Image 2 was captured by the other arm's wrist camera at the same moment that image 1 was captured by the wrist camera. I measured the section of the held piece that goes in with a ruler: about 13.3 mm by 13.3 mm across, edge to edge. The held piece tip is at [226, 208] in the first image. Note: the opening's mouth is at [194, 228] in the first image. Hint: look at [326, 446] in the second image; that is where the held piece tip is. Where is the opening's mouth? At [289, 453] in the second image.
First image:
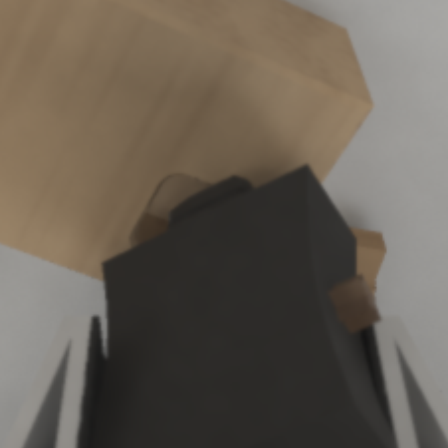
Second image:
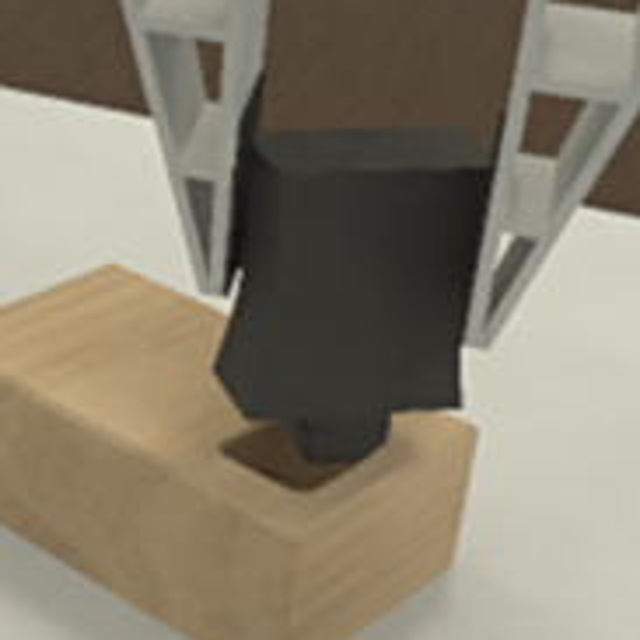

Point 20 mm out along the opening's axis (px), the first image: [194, 329]
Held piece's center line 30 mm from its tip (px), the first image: [233, 371]
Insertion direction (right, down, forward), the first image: [0.00, -0.44, 0.90]
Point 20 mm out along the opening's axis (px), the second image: [308, 330]
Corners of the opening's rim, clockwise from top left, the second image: [215, 449], [277, 415], [364, 457], [302, 493]
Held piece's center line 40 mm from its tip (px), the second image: [366, 194]
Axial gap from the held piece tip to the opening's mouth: 0.2 mm
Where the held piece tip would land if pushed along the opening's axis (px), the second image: [326, 447]
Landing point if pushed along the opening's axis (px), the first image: [226, 207]
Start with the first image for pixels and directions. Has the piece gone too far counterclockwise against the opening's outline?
No
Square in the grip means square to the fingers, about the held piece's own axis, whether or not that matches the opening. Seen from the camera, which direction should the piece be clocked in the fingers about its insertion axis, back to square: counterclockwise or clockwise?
clockwise
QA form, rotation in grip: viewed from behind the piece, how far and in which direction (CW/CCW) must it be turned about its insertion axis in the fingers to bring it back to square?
31° CW
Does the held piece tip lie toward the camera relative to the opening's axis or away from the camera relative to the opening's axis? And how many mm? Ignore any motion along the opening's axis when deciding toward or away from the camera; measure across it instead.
Toward, 3.7 mm
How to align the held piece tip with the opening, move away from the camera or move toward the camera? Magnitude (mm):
Away, 3.7 mm
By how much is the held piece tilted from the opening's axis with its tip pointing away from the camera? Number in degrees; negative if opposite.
0
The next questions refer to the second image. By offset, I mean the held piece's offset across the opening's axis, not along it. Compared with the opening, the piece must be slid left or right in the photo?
Left
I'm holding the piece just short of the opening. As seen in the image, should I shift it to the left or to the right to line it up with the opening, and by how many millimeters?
To the left, 4.9 mm
